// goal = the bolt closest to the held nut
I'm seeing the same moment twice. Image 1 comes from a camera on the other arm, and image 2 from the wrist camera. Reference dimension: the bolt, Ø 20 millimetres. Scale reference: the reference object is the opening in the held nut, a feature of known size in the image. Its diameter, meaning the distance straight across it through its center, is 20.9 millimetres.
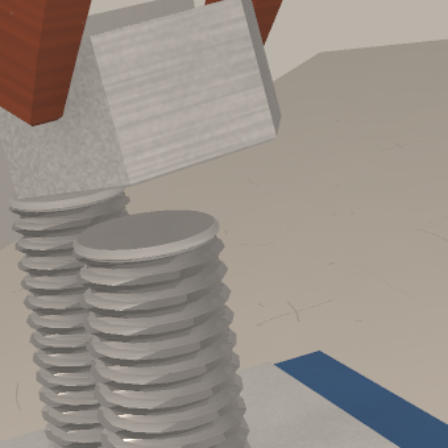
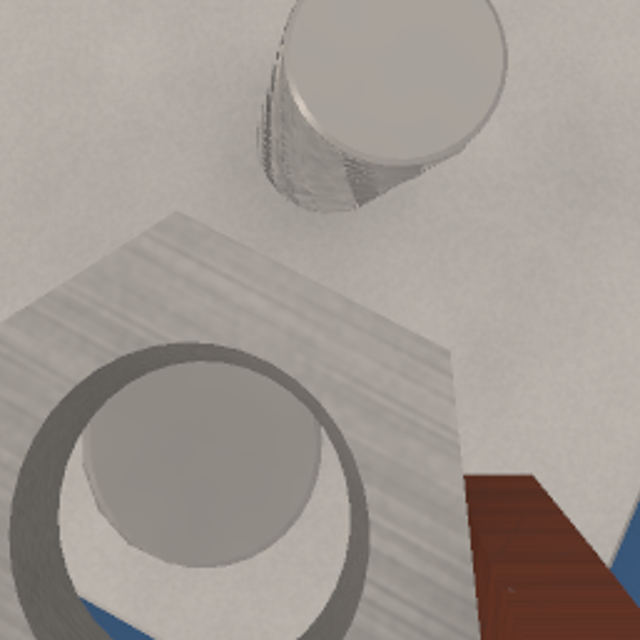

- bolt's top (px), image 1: [145, 228]
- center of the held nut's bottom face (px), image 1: [156, 157]
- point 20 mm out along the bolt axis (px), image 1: [123, 77]
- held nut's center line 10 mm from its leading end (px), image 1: [135, 81]
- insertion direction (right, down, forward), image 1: [0.14, 0.98, 0.12]
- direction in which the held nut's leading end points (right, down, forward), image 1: [0.26, 0.96, 0.07]
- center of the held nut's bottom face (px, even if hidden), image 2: [203, 511]
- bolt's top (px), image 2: [202, 442]
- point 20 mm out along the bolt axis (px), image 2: [200, 482]
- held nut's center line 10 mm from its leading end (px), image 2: [195, 520]
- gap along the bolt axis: 10 mm
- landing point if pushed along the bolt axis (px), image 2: [204, 489]
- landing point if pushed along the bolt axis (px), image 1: [166, 230]
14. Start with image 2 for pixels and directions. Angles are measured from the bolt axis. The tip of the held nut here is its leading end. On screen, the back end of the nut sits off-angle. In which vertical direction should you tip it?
Down
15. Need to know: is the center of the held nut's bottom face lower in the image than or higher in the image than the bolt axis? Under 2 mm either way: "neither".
lower
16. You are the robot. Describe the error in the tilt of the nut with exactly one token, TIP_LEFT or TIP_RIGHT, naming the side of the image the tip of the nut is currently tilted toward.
TIP_RIGHT
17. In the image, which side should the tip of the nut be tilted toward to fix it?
Left
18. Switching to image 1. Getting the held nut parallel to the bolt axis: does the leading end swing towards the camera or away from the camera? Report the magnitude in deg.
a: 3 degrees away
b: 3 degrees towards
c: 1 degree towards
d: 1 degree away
a
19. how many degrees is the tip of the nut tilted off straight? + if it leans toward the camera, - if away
+3°
